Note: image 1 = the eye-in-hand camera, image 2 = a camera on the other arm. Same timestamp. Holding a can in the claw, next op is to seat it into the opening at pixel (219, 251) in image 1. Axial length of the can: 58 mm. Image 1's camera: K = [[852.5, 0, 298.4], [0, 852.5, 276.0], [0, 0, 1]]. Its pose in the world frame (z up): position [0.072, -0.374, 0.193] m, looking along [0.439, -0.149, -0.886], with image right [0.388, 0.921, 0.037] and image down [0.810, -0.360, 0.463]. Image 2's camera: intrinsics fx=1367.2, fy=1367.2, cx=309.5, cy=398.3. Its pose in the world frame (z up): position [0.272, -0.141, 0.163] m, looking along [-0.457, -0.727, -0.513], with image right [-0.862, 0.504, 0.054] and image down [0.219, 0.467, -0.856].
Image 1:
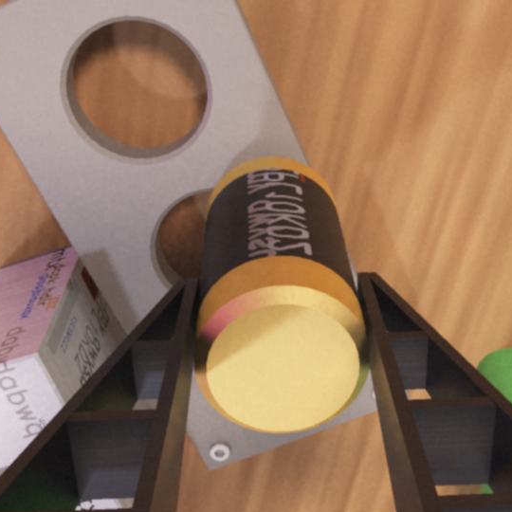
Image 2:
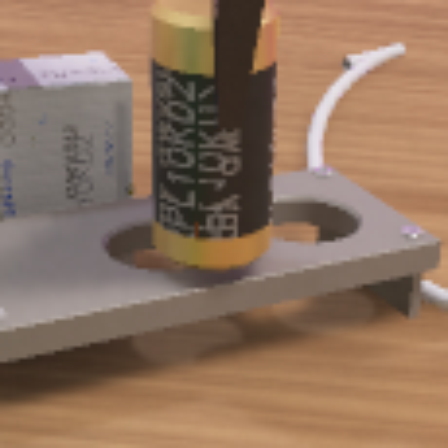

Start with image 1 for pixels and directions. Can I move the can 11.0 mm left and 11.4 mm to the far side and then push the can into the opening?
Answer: Yes. It's already straight, so go ahead.
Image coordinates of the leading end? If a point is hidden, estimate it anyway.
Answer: (271,214)
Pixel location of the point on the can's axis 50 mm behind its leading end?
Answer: (281,341)
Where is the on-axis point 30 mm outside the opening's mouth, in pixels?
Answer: (211,320)
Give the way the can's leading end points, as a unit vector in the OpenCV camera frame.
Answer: [-0.06, -0.47, 0.88]
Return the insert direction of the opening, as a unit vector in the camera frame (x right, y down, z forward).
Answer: [-0.04, -0.46, 0.89]
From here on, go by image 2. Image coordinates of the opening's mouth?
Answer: (164,243)
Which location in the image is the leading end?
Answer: (212,248)
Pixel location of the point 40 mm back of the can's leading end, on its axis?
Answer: (213,82)
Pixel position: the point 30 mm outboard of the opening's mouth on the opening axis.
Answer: (164,124)
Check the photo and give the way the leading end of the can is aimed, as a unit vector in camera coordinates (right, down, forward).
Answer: [-0.04, 0.85, 0.53]
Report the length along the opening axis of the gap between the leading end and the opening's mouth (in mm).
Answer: 4.1 mm
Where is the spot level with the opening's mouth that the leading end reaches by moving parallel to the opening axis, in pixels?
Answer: (212,264)
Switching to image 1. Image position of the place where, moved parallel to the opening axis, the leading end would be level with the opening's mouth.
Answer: (271,206)
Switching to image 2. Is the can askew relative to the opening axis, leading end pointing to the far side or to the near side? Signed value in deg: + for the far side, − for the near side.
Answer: 1
